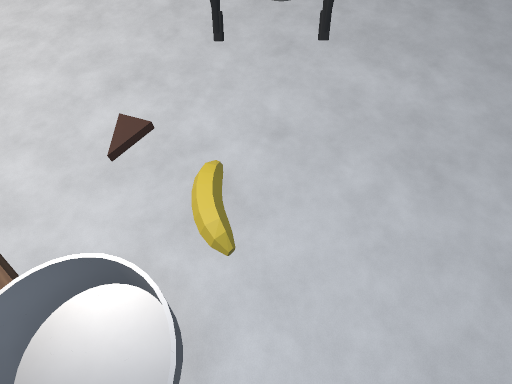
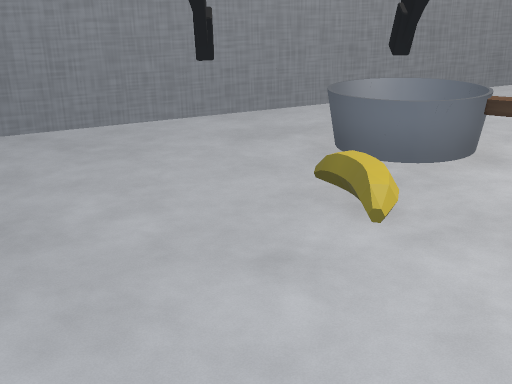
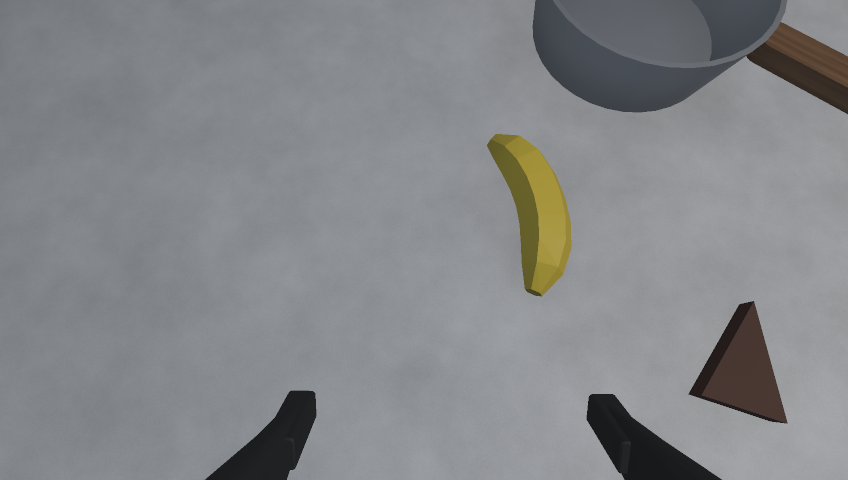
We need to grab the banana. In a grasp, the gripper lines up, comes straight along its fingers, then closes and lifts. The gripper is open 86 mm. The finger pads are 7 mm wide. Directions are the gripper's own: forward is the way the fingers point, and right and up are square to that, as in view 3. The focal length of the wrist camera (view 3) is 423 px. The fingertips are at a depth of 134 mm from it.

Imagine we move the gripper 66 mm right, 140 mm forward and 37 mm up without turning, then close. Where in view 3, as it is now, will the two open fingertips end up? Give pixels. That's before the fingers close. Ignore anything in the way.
(475, 219) and (613, 220)

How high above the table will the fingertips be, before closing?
12 mm

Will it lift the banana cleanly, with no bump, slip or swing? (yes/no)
yes

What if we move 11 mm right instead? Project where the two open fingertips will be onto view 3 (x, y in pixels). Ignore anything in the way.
(352, 404) and (622, 407)

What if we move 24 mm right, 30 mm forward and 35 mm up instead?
(396, 271) and (629, 274)

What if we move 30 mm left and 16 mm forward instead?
(241, 376) and (484, 379)

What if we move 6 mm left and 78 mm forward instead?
(344, 311) and (516, 313)

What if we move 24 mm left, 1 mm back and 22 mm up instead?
(233, 339) and (516, 343)

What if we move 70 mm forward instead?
(352, 318) and (532, 320)
